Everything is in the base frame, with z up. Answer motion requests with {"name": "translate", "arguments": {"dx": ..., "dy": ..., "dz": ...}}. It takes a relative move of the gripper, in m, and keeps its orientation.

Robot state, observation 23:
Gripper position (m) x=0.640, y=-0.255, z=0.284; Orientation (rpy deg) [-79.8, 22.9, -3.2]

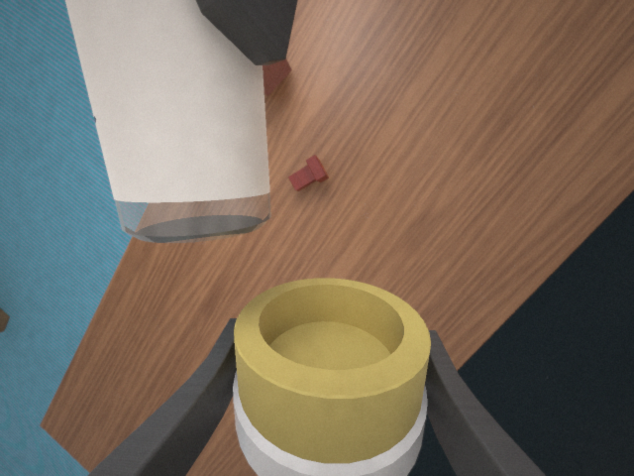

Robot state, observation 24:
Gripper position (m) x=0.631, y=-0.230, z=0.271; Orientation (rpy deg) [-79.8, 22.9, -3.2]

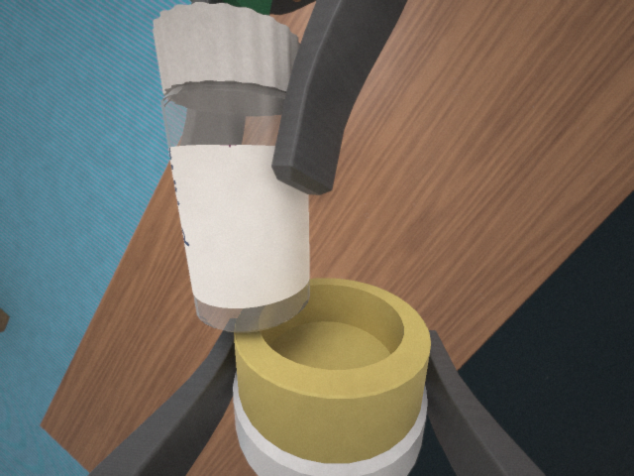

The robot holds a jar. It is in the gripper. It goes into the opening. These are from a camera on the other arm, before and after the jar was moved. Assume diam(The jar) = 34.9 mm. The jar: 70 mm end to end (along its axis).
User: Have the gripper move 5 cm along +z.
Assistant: {"name": "translate", "arguments": {"dx": 0.000, "dy": 0.000, "dz": 0.050}}
